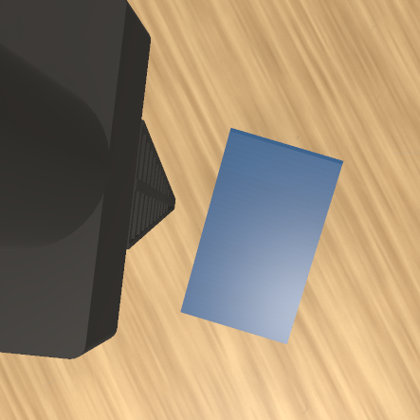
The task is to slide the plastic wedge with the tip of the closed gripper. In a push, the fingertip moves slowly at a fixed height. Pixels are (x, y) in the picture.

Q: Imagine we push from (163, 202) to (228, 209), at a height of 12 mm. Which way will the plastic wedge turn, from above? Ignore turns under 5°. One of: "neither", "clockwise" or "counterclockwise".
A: neither
